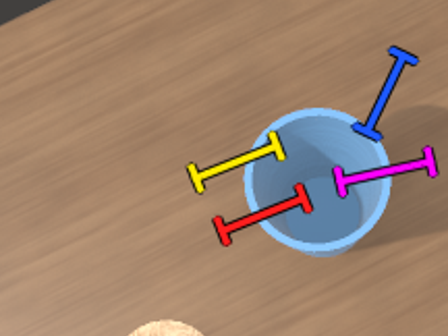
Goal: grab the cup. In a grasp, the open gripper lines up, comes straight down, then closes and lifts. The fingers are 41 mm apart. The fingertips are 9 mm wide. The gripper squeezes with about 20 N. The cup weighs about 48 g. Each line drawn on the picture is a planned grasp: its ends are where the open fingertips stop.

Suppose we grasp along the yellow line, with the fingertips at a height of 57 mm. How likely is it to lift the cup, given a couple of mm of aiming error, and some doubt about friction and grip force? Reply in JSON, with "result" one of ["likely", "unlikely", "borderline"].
{"result": "unlikely"}
